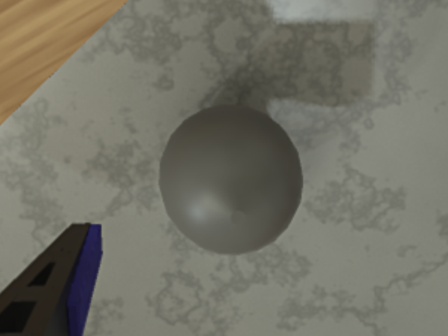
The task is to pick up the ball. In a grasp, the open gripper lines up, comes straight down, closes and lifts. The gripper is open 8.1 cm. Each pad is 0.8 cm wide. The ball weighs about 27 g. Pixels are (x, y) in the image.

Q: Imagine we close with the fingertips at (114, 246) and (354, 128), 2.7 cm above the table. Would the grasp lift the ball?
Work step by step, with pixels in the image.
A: Way in: clear.
The fingers overlap it by 1.7 cm from their tips.
Width at the pads: 4.1 cm
Once gripped, the pads press on it about 10° from head-on.
Weight: about 27 g
Center of mass: (230, 176), 0.2 cm horizontally from the middle of where it's gripped
The pads can hold that.
Answer: Yes.
